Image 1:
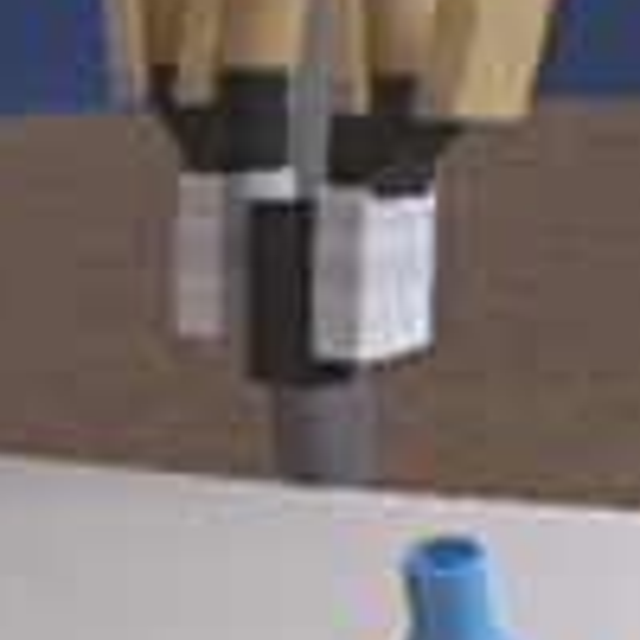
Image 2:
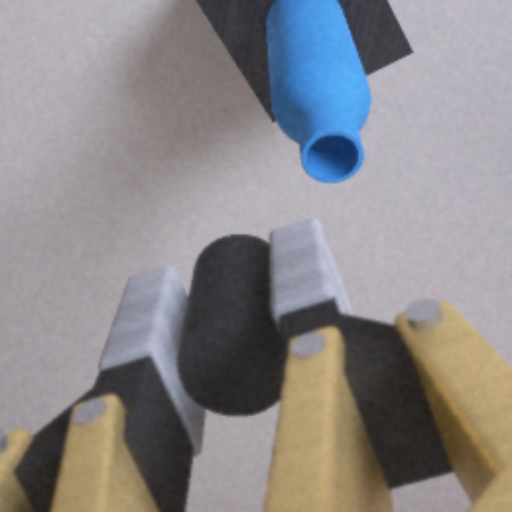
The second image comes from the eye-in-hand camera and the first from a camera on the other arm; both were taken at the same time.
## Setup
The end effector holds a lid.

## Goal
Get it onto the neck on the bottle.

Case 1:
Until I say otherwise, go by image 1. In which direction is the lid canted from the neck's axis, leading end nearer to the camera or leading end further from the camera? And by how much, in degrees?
7.2 degrees nearer

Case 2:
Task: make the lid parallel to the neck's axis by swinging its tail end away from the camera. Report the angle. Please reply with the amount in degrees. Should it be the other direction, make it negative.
-7.2

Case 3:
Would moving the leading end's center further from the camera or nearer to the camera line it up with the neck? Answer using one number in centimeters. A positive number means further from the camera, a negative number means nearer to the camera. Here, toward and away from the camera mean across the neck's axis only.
-1.21

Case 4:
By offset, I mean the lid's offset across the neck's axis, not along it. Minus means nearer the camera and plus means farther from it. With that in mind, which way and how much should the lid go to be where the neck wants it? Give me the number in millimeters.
-12.1 mm

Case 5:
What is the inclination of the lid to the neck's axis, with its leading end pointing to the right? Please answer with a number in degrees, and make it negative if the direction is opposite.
-8.7

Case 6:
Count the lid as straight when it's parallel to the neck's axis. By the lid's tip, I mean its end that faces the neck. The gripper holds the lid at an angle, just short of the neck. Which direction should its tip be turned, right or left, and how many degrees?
Right, 8.7 degrees
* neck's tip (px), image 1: (442, 552)
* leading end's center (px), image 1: (300, 376)
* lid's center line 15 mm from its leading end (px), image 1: (302, 288)
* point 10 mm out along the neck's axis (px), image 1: (435, 499)
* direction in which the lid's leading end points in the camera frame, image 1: [-0.06, 0.98, 0.16]
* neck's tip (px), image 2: (332, 157)
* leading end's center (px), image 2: (240, 276)
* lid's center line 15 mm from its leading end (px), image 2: (238, 318)
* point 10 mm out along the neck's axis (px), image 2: (337, 180)
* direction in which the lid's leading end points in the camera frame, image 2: [0.03, -0.28, 0.96]
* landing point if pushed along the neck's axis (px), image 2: (241, 191)
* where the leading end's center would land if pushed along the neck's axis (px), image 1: (325, 537)

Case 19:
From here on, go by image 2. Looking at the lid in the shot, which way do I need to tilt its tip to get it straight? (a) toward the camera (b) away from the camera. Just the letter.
a

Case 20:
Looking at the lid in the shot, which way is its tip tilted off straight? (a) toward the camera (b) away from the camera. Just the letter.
b
